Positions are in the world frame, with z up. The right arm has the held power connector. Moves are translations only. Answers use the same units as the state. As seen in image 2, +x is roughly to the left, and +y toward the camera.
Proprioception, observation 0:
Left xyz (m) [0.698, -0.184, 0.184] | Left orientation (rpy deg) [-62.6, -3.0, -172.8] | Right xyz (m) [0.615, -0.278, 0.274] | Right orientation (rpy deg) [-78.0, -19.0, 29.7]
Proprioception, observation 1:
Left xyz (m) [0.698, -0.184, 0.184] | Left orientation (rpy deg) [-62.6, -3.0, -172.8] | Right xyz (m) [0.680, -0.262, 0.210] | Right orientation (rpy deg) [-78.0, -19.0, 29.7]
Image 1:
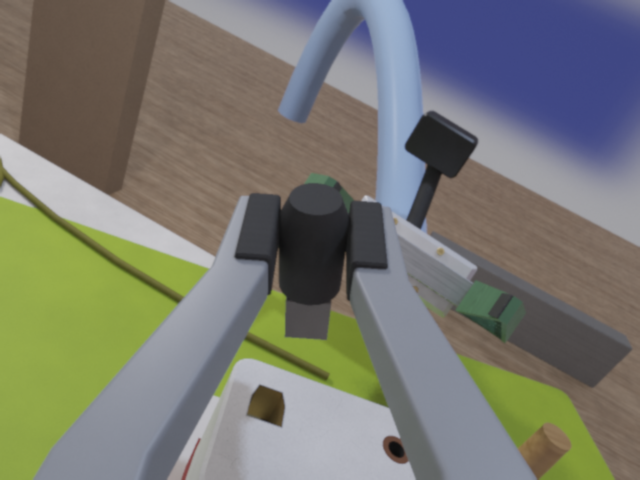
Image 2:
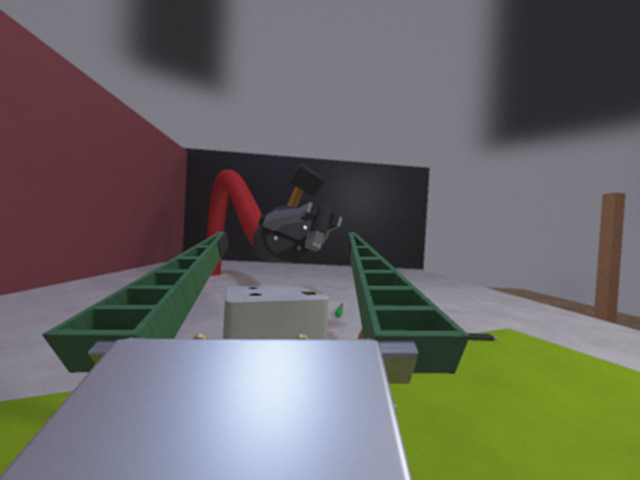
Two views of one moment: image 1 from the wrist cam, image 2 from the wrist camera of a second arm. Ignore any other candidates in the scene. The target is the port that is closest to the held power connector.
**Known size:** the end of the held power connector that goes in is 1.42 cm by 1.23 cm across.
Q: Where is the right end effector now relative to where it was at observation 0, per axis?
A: [0.065, 0.016, -0.064]
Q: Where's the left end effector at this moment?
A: [0.698, -0.184, 0.184]
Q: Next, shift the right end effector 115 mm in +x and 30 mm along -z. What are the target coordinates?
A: [0.795, -0.262, 0.180]
